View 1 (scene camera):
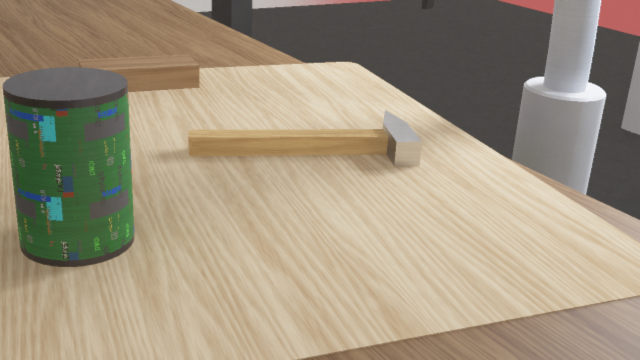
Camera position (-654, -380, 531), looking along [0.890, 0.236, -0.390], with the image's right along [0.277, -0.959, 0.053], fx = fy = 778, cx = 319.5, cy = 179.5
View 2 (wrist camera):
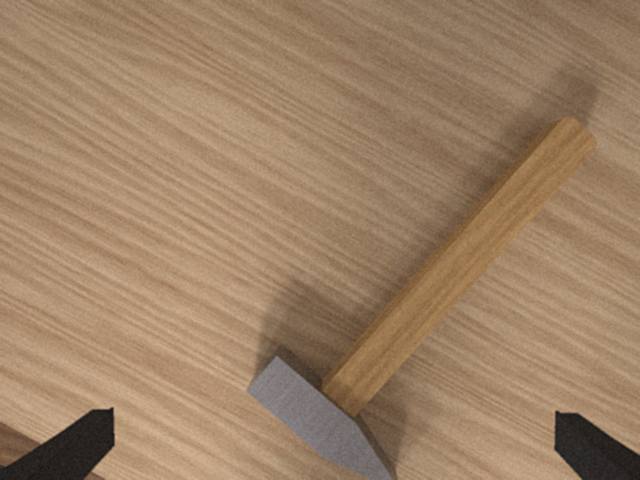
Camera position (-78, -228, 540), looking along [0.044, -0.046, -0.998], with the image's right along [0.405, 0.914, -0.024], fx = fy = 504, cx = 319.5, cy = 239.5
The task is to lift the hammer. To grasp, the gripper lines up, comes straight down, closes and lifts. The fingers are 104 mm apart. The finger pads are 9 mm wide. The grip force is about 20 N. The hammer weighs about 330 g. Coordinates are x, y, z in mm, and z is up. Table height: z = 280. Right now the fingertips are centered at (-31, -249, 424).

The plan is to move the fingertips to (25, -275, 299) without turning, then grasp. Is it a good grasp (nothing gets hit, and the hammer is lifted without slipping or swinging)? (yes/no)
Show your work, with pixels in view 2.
Open fingertips: (224, 438) and (436, 440)
Their height above the table: 19 mm
Way in: clear.
The fingers overlap it by 4 mm from their tips.
Width at the pads: 36 mm
Once gripped, the pads press on it about 15° from head-on.
Weight: about 330 g
Center of mass: (334, 395), 20 mm horizontally from the middle of where it's gripped
The pads can hold that.
Answer: yes
